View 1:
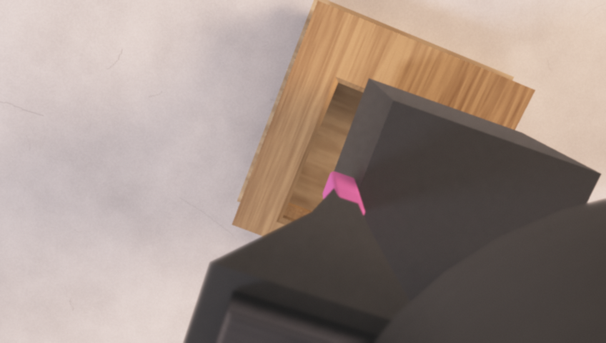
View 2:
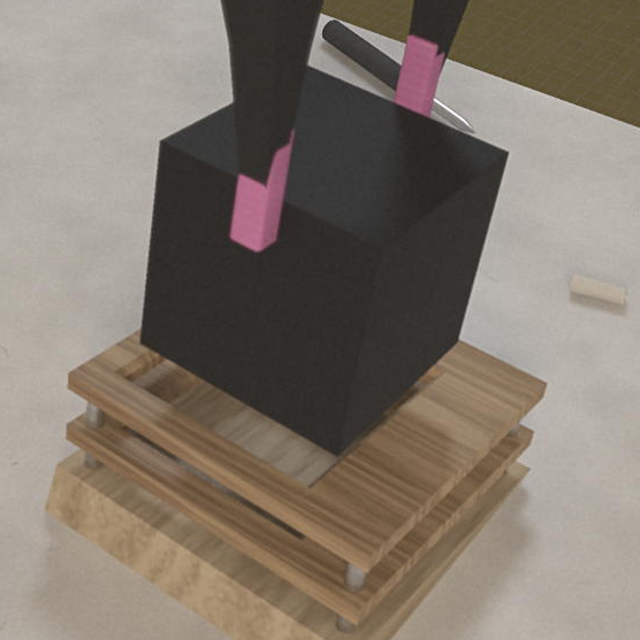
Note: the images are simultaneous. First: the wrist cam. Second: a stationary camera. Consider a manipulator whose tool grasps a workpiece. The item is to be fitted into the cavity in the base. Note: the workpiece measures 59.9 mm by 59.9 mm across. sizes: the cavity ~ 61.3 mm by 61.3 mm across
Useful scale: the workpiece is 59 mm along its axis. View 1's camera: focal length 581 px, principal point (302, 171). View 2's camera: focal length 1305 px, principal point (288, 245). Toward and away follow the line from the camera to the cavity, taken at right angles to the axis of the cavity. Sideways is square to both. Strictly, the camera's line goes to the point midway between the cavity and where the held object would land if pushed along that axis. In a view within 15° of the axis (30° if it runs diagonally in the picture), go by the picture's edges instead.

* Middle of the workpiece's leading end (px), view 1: (414, 180)
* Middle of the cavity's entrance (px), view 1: (378, 180)
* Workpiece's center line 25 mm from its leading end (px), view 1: (429, 201)
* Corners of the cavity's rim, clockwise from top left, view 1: (338, 83), (480, 139), (416, 269), (282, 219)
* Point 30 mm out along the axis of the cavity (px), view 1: (387, 205)
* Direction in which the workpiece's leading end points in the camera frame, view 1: [0.00, -0.25, 0.97]
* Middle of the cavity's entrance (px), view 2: (283, 372)
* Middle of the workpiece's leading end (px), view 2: (303, 343)
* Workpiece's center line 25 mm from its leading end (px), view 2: (317, 264)
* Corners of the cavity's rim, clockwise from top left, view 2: (124, 371), (263, 283), (435, 372), (308, 480)
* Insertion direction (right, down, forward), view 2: [-0.11, 0.84, 0.53]
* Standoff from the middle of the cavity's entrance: 19 mm
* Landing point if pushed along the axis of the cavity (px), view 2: (294, 401)
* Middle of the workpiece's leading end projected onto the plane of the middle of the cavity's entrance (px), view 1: (407, 166)
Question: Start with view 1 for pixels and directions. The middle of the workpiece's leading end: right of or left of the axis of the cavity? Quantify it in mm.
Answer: 13 mm right
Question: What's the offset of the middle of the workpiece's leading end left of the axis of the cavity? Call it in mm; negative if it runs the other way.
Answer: -13
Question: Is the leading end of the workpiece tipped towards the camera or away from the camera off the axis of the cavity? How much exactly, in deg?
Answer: 1.2 degrees away
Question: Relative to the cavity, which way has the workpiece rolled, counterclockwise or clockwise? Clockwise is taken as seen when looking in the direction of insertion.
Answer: Counterclockwise
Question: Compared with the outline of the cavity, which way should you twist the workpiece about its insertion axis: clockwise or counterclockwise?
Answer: Twist it clockwise.
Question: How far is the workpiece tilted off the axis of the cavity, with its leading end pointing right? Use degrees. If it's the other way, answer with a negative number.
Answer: -2.0
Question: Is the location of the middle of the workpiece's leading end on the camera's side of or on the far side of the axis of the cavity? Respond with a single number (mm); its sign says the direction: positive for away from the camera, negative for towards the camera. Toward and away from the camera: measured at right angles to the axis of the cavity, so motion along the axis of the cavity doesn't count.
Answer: -1
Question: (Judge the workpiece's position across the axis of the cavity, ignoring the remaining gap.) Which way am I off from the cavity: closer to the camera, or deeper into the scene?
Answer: Closer to the camera.
